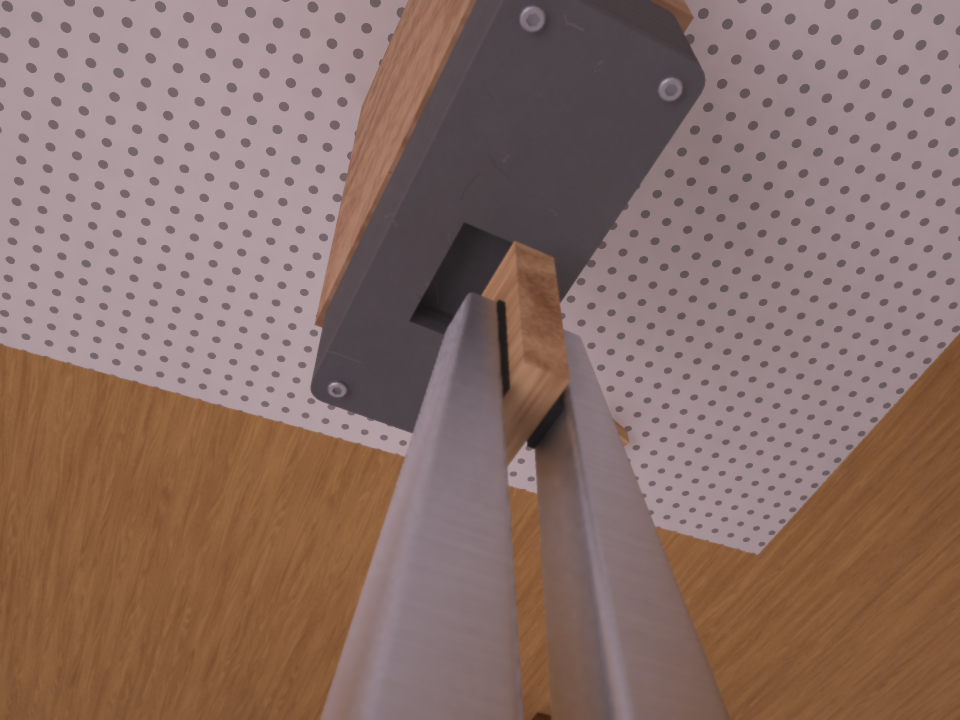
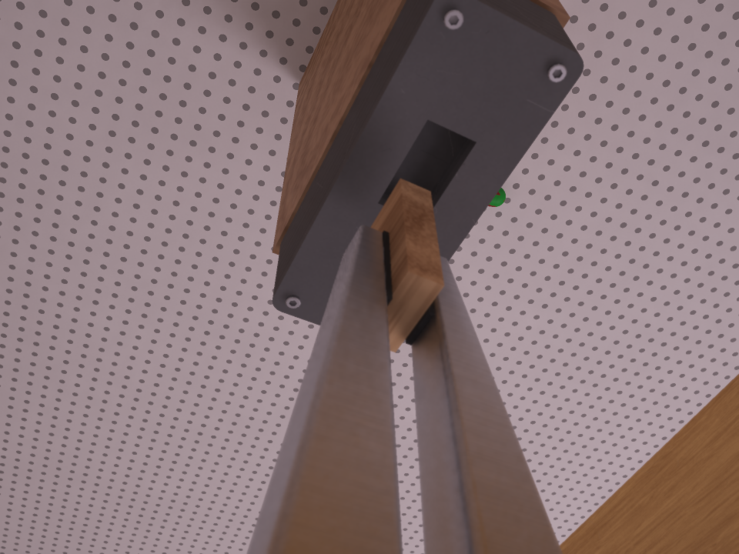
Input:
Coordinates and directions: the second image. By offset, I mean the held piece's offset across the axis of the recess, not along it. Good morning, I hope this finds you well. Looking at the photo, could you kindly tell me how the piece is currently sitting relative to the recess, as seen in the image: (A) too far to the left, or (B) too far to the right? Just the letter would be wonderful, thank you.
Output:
A

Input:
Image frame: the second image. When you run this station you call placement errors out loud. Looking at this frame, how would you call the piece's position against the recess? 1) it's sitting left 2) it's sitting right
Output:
1

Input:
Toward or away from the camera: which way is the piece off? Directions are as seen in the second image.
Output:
Away from the camera

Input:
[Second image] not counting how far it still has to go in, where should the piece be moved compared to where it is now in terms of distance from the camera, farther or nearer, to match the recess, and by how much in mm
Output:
nearer, 5 mm
